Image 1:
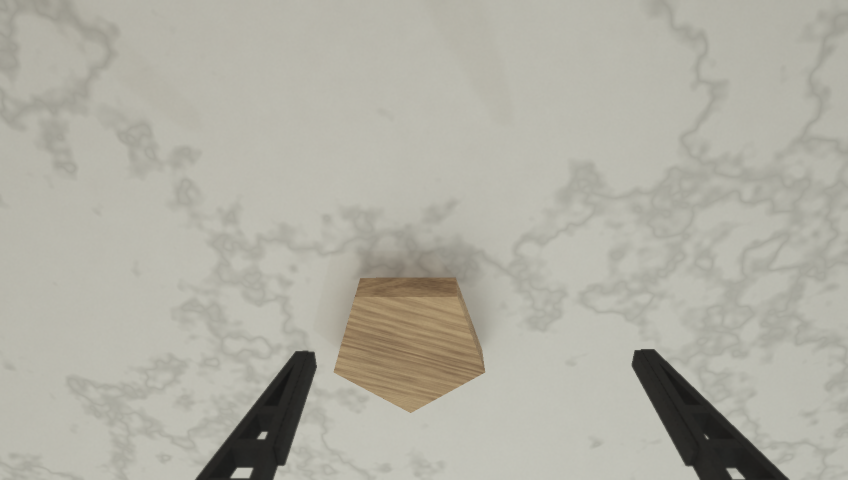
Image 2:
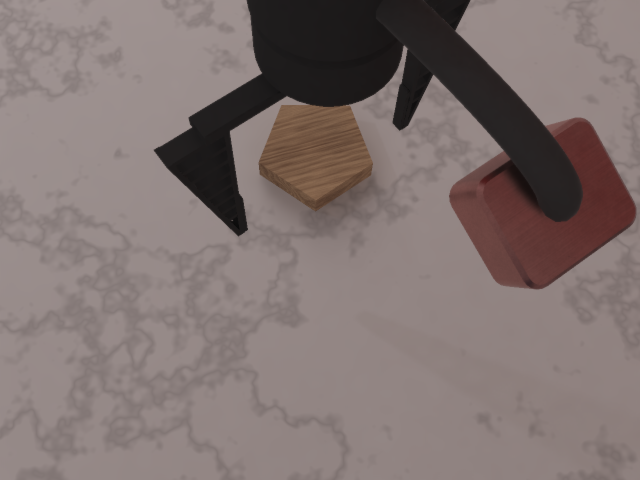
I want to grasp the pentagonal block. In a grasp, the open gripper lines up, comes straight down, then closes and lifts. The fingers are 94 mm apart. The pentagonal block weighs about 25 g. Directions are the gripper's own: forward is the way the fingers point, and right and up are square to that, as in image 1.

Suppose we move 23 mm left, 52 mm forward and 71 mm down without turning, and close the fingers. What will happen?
A finger catches its edge, and pushes it aside.
